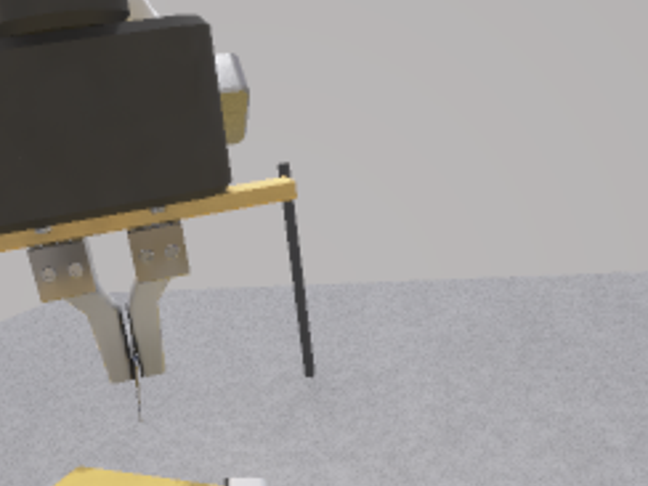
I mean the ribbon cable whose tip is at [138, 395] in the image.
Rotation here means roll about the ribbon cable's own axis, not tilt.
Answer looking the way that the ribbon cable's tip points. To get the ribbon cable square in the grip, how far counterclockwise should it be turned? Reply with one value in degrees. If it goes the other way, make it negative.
-7.9
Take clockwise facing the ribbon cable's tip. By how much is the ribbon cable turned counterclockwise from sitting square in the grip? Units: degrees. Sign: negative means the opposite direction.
-7.9
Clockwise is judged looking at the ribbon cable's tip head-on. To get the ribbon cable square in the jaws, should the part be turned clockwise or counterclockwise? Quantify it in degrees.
counterclockwise, 7.9°
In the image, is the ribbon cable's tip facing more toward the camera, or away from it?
toward
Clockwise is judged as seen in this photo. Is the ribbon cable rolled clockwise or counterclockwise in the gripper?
clockwise
